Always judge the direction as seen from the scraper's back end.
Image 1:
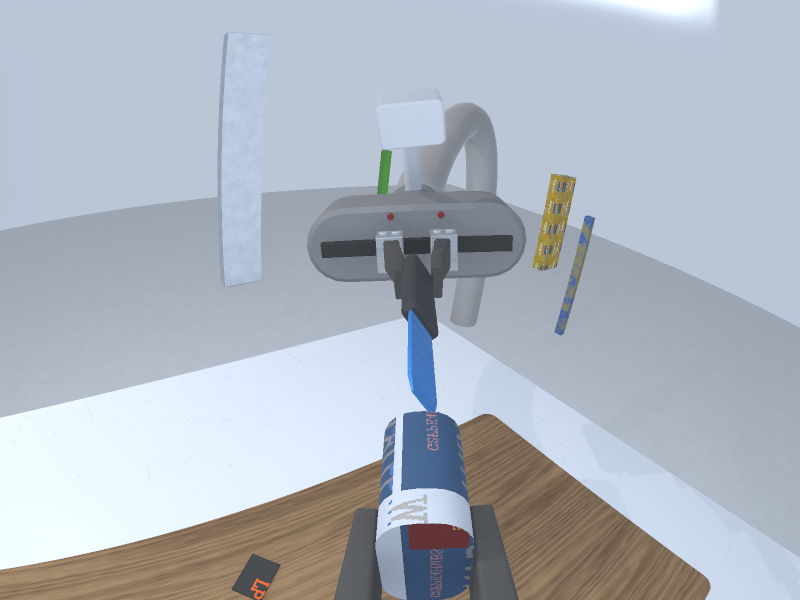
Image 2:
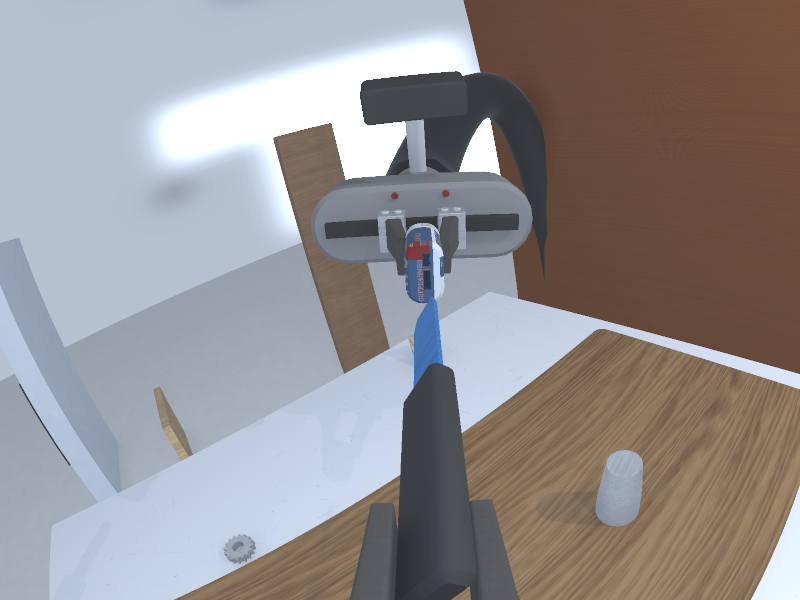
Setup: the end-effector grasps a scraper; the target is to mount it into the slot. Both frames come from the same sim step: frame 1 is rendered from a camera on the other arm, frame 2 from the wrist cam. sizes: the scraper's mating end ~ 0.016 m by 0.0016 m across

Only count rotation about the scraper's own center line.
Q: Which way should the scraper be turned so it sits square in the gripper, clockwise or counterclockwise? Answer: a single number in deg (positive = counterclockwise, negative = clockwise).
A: 31
